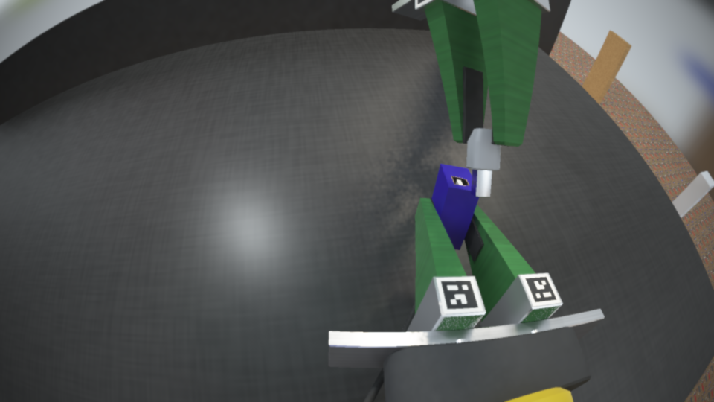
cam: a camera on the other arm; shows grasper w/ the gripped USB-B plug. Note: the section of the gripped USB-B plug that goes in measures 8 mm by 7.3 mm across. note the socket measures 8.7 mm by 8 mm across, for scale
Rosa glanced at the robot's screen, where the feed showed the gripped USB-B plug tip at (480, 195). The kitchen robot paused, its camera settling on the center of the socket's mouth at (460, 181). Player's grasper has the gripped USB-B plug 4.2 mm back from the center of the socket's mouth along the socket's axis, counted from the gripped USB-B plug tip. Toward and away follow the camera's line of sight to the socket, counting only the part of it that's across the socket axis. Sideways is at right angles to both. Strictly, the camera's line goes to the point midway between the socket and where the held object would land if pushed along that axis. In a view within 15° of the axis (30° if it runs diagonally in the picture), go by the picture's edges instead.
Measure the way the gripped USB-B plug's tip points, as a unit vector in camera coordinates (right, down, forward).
[-0.02, 0.98, 0.19]
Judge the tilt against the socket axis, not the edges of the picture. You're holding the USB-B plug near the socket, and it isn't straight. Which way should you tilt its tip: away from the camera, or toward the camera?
away
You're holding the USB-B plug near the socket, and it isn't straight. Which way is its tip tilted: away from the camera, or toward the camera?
toward
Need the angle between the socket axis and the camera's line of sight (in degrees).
67°
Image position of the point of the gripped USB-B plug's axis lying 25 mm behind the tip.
(483, 140)
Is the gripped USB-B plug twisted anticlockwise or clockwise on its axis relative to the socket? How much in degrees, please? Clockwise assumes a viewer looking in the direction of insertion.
Hard to tell from this view: probably between 20° clockwise and 7° anticlockwise. A closer look or another angle would help.
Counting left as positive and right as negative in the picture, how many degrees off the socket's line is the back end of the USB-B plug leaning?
13°
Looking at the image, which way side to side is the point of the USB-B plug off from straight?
Right
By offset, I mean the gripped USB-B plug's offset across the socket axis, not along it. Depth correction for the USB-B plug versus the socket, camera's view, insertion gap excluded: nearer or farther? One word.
farther
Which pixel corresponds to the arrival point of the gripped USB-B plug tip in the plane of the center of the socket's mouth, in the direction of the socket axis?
(477, 203)
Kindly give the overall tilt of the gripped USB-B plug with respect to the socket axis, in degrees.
21°
